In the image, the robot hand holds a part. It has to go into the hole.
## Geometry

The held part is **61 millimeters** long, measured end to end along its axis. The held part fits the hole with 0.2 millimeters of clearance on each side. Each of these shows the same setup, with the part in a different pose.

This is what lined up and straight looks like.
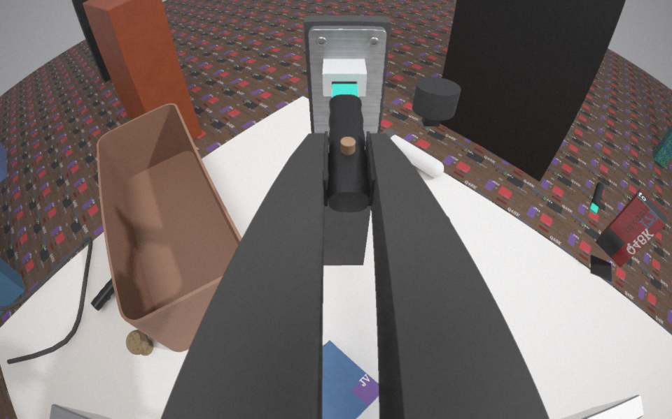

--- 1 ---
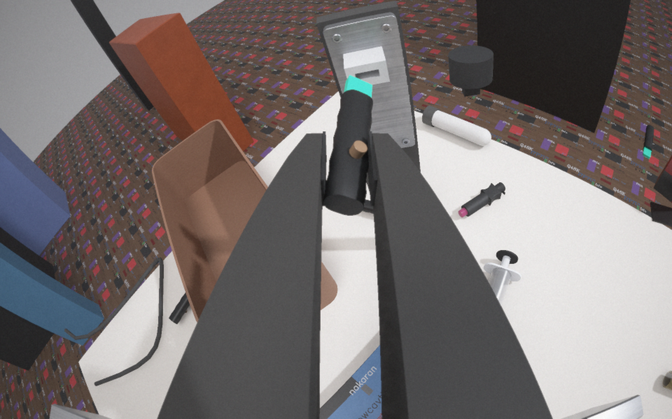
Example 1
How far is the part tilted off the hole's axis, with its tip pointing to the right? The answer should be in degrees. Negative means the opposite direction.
8
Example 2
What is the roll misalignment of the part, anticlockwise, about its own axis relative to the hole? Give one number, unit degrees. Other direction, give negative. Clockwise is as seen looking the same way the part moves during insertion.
-38
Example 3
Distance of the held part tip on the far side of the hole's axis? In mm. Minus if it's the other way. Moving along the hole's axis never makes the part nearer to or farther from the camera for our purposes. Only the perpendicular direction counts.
-2.7
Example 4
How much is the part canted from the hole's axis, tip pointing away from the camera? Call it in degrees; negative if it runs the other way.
-1

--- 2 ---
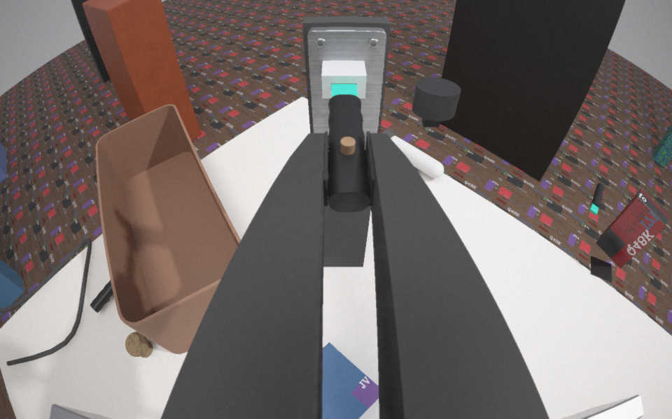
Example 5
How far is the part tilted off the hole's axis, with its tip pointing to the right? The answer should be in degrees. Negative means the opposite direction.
0
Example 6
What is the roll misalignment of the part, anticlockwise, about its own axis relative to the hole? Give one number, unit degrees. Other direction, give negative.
0
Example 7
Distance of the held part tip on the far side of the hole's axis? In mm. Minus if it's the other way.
0.0
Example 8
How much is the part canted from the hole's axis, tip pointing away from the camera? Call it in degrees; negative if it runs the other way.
0

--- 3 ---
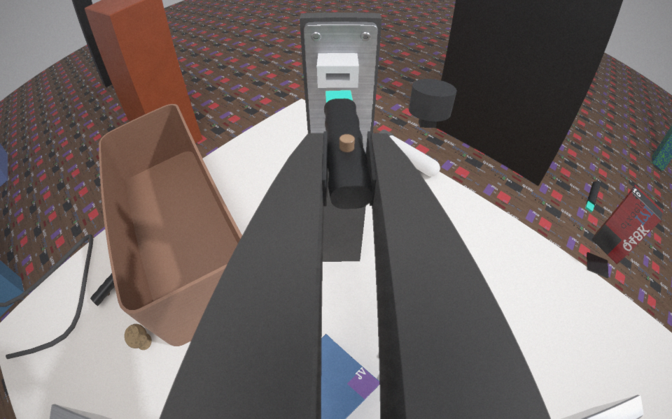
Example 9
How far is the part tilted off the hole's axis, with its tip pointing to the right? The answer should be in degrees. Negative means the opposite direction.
-3
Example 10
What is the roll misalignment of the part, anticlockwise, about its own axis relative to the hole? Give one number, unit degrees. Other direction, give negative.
0
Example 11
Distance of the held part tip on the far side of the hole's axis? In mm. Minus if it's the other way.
2.3
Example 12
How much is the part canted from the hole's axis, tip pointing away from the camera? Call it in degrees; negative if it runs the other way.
3

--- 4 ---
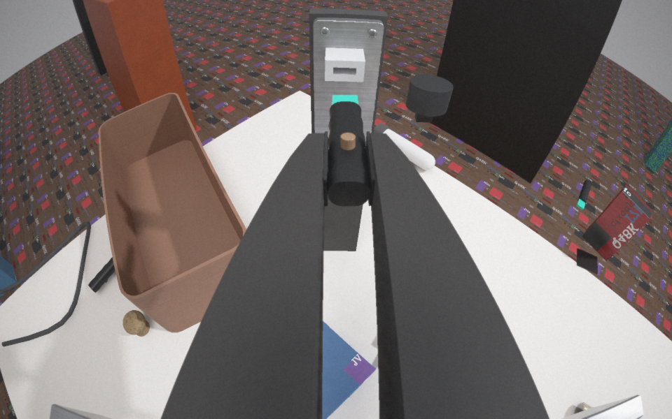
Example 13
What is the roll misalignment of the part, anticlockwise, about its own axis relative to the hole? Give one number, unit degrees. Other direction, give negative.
2
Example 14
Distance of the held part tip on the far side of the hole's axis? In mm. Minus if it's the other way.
3.3
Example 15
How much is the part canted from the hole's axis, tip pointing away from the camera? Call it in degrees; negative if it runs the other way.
8

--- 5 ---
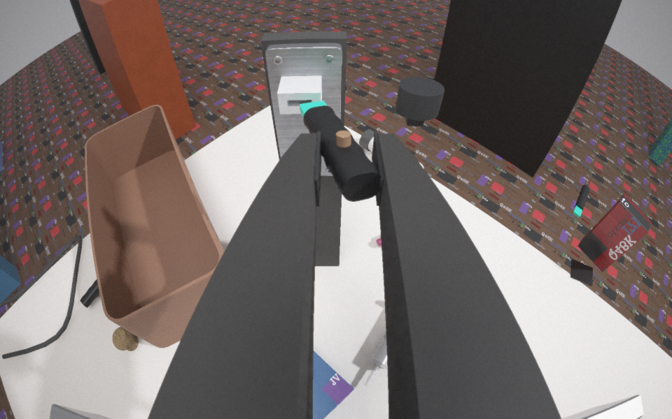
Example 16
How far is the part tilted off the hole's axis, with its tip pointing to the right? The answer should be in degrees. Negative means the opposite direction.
-14
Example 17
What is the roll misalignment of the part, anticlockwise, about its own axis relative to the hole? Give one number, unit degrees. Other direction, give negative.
1
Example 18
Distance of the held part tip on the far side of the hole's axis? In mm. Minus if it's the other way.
-0.9
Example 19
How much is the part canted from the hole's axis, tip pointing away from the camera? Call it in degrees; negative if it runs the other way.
16

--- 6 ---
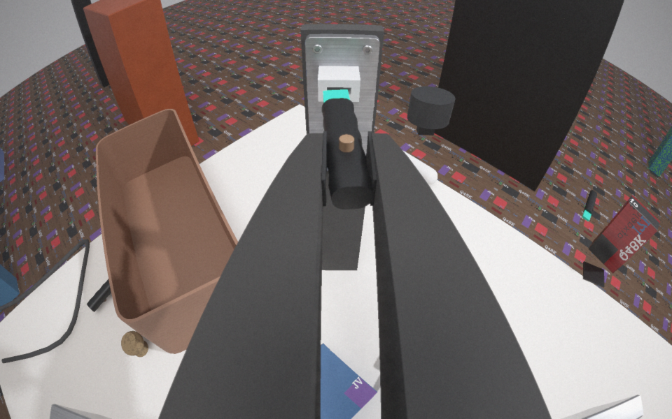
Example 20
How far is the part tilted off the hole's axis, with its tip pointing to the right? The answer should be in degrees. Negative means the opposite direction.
-5
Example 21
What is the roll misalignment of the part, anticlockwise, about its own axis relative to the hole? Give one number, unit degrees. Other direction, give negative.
1
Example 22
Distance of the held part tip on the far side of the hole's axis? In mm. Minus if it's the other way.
-2.2
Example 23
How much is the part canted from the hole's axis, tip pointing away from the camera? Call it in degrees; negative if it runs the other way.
3

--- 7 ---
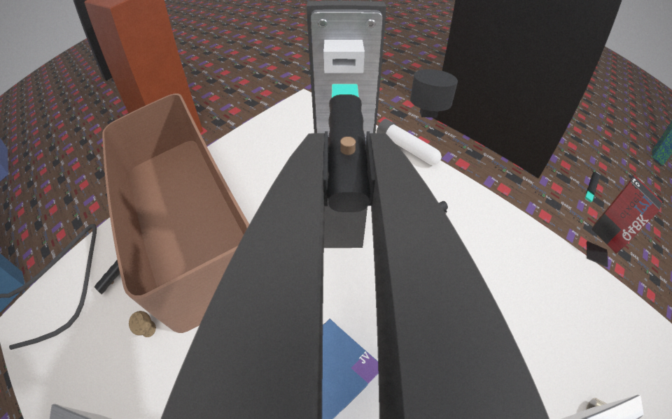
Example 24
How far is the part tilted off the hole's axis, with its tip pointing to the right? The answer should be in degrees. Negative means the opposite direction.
0
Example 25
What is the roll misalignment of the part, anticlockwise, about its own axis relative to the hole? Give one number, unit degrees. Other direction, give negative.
0
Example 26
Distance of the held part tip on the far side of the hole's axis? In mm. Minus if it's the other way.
2.4
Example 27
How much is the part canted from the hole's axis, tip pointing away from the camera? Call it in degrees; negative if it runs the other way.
0
